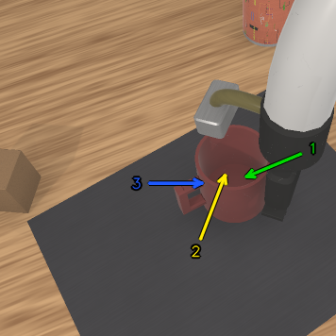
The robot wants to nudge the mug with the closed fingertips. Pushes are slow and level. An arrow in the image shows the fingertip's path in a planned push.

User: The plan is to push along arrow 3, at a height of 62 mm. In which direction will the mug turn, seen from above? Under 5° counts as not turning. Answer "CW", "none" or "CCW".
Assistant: CCW
